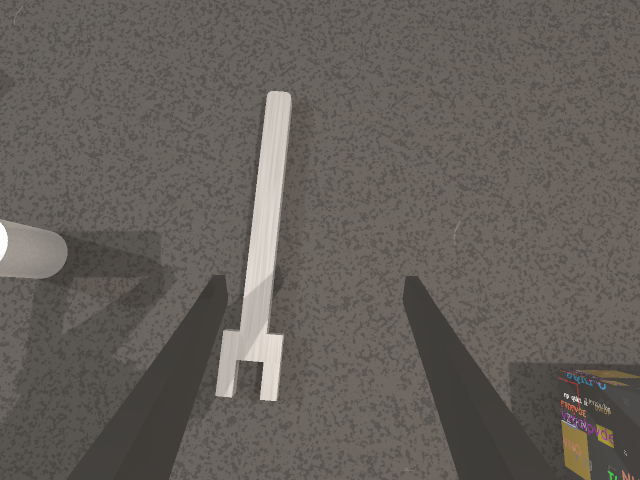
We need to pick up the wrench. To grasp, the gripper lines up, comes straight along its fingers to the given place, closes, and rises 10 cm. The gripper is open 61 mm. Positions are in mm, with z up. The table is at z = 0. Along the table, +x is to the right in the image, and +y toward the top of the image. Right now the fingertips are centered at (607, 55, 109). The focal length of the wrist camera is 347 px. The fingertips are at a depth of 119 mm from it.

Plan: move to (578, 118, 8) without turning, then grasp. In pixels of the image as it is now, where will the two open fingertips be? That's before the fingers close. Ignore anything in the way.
(224, 193) and (317, 194)

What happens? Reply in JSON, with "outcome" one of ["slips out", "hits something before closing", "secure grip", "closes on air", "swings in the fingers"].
{"outcome": "secure grip"}

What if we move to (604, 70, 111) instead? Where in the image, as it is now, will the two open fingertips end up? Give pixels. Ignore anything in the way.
(217, 242) and (394, 243)

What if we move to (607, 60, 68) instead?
(249, 277) and (381, 278)

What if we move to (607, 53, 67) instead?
(249, 293) and (381, 293)

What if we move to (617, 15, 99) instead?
(257, 399) and (429, 399)

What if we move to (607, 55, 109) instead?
(226, 286) and (404, 287)

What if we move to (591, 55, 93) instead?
(194, 287) and (350, 288)

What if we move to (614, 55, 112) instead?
(242, 286) and (425, 287)
